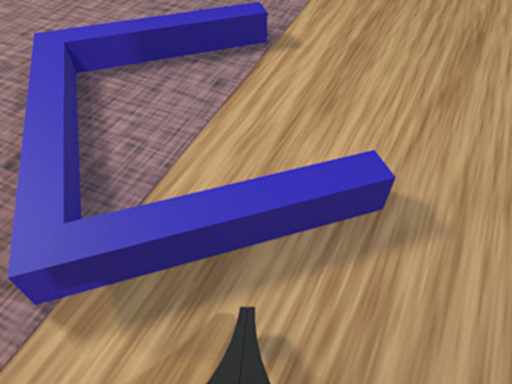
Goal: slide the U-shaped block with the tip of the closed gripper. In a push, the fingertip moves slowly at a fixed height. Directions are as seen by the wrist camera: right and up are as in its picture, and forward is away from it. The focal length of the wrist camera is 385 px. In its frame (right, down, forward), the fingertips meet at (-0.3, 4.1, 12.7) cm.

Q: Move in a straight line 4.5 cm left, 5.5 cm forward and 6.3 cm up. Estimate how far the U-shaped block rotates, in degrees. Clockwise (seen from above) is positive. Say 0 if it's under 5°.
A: 0

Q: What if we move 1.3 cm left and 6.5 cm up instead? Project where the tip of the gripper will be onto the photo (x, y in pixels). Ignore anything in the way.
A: (208, 120)
